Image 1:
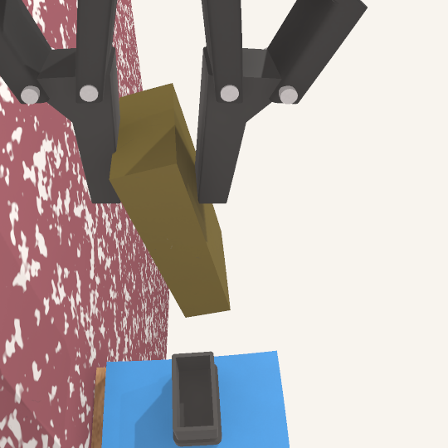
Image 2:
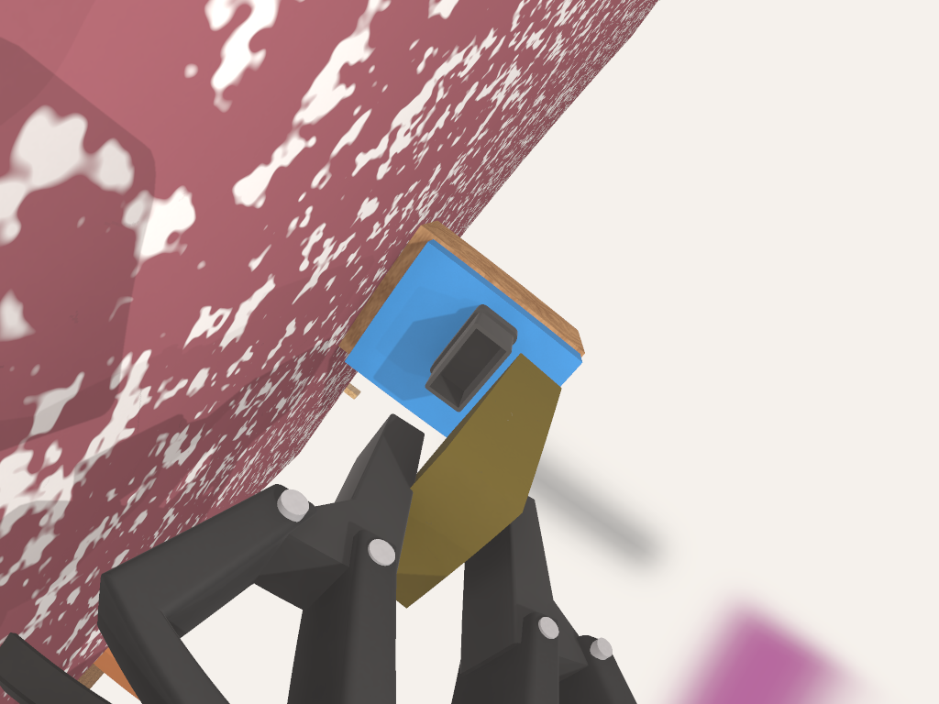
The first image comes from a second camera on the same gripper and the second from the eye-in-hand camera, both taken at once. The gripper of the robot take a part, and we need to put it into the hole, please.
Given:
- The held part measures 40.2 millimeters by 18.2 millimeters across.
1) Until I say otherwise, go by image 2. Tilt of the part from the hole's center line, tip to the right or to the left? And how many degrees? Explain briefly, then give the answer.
Tip at [504, 411]
50 mm back along its center line: [463, 477]
If it were straight, that would be at [491, 497]
The difference has a component of 32.5 px to the left
At about 3.94 px/mm, that's 32.5 / 3.94 = 8.2 mm
Its tail end leans asin(8.2 / 50) = 9° that way, so its tip points to the right
So: right, 9°
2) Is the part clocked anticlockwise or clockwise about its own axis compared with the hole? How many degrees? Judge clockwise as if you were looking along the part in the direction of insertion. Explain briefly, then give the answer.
Across its tip, its midline runs from [484, 394] to [523, 428]
Matched to the hole, that would run from [484, 394] to [523, 428]
So it's rolled about 0°
So: 0°
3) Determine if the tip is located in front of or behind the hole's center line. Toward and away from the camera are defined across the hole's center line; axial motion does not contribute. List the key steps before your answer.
Image 2: tip at [504, 411], hole at [467, 369]
Image 1: tip at [204, 272], hole at [194, 390]
Let g be the gap along the axis, d the offset away from image 2's camera, and s the offset to the right in image 2
s ≈ 19.5 mm
In image 2 it looks 9.2 mm out along the axis: 0.39 g + 0.92 d - 0.1 s = 9.2
In image 1 it looks 47.6 mm out along the axis: 0.32 g - 0.91 d + 0.27 s = 47.6
Solving: g = 75.6 mm, d = -19.9 mm
So: in front
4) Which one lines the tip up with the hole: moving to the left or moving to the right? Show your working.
Tip at [504, 411], hole at [467, 369]
Gap along the axis ≈ 75.7 mm
Pushed straight in, it lands at [513, 344]
Its miss has a component of 38.5 px to the right
Scale that way ≈ 1.98 px/mm
Offset = 38.5 / 1.98 = 19.4 mm
So: left
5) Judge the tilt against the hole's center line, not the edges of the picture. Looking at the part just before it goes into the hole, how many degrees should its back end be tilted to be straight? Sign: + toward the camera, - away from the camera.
-4°
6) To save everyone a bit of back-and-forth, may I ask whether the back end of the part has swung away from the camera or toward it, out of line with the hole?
Toward
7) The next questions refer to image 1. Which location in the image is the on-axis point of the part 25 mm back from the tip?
[190, 236]
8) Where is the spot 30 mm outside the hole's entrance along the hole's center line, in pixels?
[190, 371]
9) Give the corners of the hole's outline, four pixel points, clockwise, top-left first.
[175, 357], [209, 355], [213, 425], [176, 427]
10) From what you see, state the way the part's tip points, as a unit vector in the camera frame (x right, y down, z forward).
[0.30, 0.63, 0.71]
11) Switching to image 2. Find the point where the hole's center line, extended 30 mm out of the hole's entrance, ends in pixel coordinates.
[458, 393]
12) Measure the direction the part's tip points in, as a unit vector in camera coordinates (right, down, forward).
[0.27, -0.22, 0.94]
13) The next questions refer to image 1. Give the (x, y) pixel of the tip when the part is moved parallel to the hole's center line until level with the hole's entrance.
[209, 346]
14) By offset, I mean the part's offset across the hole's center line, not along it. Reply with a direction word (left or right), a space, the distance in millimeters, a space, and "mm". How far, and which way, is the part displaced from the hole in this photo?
right 11.1 mm
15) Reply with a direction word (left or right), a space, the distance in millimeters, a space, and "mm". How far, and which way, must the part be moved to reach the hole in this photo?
left 11.1 mm
